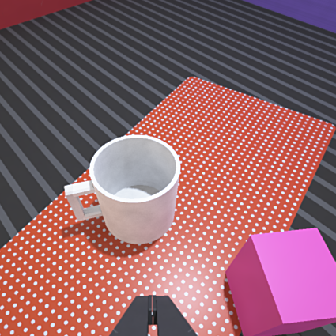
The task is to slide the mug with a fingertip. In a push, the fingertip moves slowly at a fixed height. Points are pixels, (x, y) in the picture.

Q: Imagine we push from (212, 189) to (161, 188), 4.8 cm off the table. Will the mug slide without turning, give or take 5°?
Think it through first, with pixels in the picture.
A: In the picture, it goes mostly left.
The center of mass is at (132, 196). Projected to the push's height, it's at (131, 188).
The push's line passes through the center of mass.
Pushing left, through the center of mass, slides it with almost no turn.
Answer: Yes
